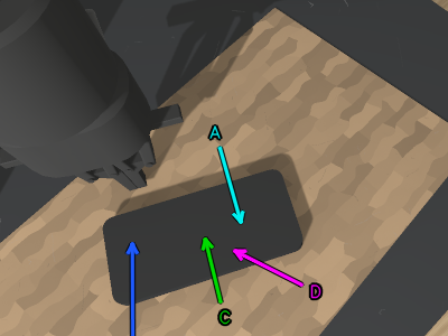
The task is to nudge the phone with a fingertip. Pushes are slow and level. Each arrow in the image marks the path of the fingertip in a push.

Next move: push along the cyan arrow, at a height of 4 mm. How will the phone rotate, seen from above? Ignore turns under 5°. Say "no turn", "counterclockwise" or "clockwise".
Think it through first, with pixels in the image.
The push goes from (219, 147) to (240, 221).
In the image, it goes mostly down.
The center of mass is at (203, 234).
The push's line passes right of the center of mass.
Pushing down, right of the center of mass, turns it clockwise.
Answer: clockwise
